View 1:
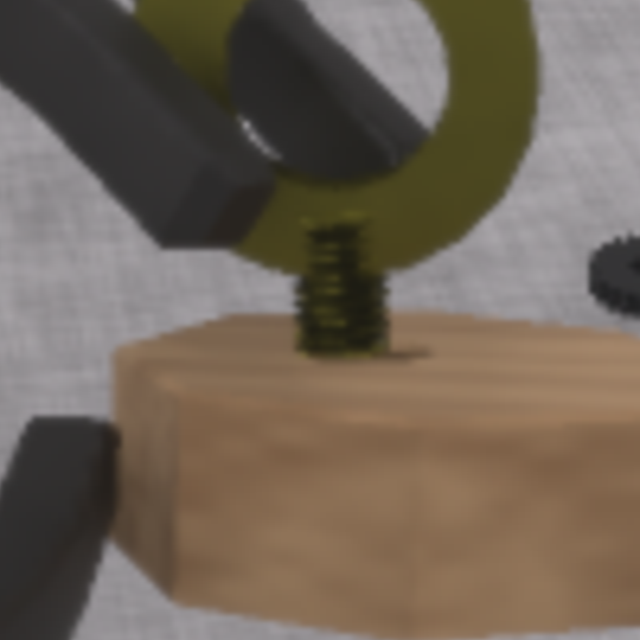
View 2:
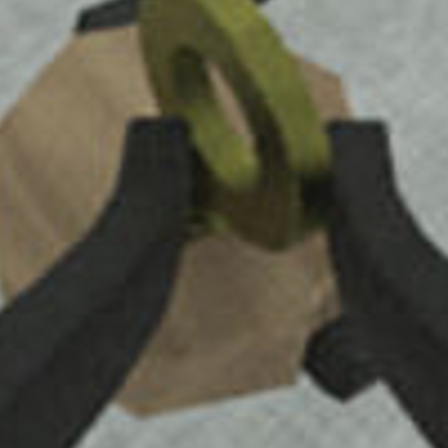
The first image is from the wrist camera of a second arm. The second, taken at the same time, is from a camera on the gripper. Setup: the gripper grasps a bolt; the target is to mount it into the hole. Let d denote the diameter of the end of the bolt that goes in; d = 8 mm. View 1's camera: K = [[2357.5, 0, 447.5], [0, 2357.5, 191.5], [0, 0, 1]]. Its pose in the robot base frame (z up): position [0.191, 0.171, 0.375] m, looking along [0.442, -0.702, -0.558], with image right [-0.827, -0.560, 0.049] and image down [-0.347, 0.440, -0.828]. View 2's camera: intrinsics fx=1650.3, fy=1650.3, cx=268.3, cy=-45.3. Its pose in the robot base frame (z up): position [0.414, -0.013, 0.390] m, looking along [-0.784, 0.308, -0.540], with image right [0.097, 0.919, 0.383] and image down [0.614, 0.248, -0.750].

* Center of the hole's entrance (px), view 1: (372,350)
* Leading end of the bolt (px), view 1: (343,349)
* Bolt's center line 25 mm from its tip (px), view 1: (334,38)
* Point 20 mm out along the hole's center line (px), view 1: (382,104)
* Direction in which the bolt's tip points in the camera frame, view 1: [0.02, 0.98, 0.20]
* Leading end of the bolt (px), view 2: (212,207)
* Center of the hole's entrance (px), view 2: (178,210)
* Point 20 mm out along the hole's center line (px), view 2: (172,123)
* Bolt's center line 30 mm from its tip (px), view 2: (239,71)
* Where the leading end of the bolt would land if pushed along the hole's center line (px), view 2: (212,209)
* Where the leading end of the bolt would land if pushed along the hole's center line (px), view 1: (342,356)
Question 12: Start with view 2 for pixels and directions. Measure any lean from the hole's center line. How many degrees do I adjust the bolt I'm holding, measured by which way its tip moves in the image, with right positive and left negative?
6°
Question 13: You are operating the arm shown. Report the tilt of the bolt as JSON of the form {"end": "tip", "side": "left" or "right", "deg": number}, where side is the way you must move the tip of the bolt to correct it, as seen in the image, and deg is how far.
{"end": "tip", "side": "right", "deg": 6}
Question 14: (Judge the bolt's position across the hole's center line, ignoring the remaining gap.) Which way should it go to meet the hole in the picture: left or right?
Left
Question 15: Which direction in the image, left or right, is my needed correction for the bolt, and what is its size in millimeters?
Left, 4.1 mm
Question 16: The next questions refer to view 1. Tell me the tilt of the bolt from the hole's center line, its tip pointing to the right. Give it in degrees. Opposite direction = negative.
4
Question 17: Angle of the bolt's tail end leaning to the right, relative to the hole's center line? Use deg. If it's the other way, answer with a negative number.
-4
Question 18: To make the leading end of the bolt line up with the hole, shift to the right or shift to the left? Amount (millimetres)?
Right, 2.4 mm
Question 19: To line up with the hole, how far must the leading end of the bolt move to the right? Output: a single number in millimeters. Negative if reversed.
2.4
